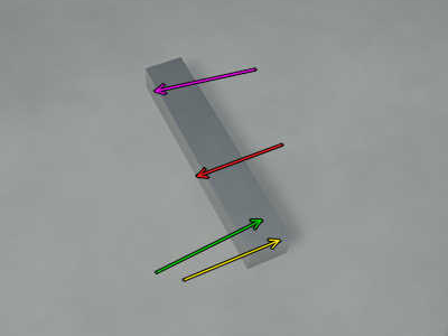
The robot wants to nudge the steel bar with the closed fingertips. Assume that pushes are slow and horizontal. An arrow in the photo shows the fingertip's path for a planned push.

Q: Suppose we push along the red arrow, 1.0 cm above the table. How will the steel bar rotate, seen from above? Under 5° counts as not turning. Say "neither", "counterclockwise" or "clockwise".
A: clockwise
